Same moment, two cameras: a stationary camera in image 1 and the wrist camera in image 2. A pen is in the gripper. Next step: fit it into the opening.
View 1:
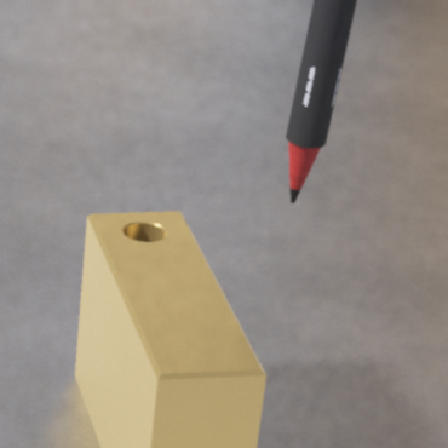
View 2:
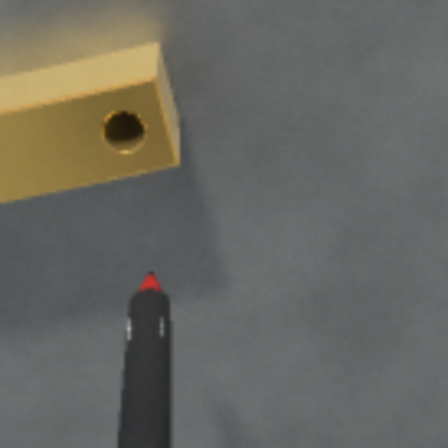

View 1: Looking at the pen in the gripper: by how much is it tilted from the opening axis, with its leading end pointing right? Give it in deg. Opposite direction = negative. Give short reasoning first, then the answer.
Leading end at (292, 202)
30 mm back along its center line: (319, 75)
If it were straight, that would be at (309, 73)
The difference has a component of 9.9 px right
At about 4.89 px/mm, that's 9.9 / 4.89 = 2.0 mm
Its rear end leans asin(2.0 / 30) = 4° that way, so its leading end points left
=> -4

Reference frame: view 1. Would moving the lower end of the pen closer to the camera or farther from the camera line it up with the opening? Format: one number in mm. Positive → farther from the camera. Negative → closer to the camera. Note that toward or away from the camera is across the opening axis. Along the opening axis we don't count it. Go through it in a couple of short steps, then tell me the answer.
View 1: leading end at (292, 202), opening at (144, 231)
View 2: leading end at (151, 272), opening at (123, 131)
Let g be the gap along the axis, d the offset away from view 1's camera, and s the offset to the right in view 1
s ≈ 30.6 mm
In view 1 it looks 8.9 mm out along the axis: 0.89 g + 0.45 d - 0.02 s = 8.9
In view 2 it looks 11.2 mm across the axis (right is positive): 0.99 d + 0.12 s = 11.2
Solving: g = 6.8 mm, d = 7.6 mm
=> -7.6

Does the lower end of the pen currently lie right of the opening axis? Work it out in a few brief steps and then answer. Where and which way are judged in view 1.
Leading end at (292, 202), opening at (144, 231)
Gap along the axis ≈ 6.8 mm
Pushed straight in, it lands at (288, 230)
Its miss has a component of 142.8 px right
Scale that way ≈ 4.66 px/mm
Offset = 142.8 / 4.66 = 30.6 mm
=> yes
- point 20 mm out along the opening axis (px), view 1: (152, 147)
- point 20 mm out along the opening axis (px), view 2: (119, 158)
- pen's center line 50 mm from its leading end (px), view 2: (145, 401)
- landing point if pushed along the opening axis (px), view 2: (151, 260)
